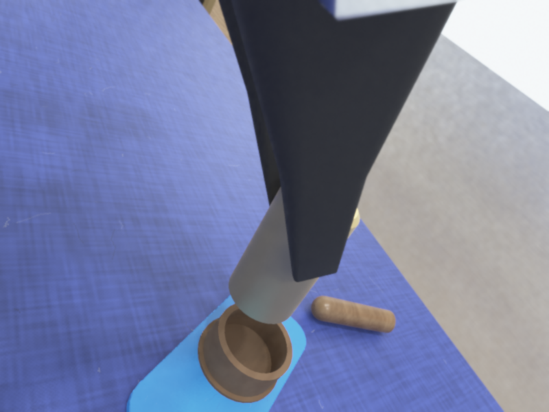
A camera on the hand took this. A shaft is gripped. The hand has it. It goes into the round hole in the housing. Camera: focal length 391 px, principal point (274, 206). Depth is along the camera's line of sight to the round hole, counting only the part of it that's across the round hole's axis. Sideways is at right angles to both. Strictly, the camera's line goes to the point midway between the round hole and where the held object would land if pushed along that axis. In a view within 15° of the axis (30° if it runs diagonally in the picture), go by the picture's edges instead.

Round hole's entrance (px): (256, 338)
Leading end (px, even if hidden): (260, 296)
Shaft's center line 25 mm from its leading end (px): (285, 256)
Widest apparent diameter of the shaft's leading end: 62 px
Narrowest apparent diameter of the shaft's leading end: 43 px
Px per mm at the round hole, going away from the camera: 1.7
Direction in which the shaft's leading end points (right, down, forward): [-0.43, 0.75, 0.51]
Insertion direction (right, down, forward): [-0.51, 0.69, 0.51]
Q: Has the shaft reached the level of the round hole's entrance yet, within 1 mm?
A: No
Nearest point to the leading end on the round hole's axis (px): (278, 315)
